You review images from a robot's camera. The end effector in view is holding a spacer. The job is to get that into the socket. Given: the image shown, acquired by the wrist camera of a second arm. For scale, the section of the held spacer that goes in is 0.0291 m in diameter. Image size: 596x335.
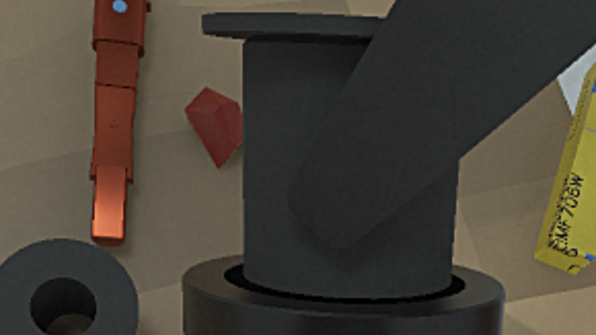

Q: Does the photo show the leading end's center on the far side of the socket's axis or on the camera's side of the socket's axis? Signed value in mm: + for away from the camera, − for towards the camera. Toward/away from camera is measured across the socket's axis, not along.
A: 0

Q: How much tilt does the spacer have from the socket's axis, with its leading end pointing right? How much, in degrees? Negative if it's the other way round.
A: 0
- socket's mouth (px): (345, 277)
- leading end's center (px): (347, 276)
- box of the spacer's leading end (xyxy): [244, 257, 450, 298]

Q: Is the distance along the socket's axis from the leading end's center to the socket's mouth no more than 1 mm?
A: yes
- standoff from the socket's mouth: 0 mm
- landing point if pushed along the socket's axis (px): (347, 277)
